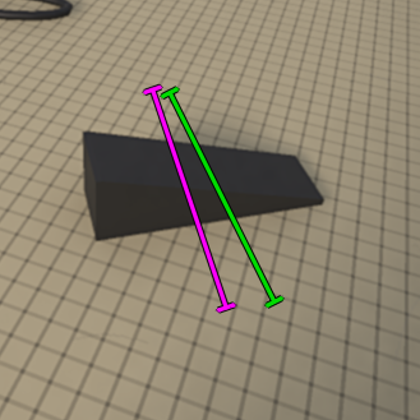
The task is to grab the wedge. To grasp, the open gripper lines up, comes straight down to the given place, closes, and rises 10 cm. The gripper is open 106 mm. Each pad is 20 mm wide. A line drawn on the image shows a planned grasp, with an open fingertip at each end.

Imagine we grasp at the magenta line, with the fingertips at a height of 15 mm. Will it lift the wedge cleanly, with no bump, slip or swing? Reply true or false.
true
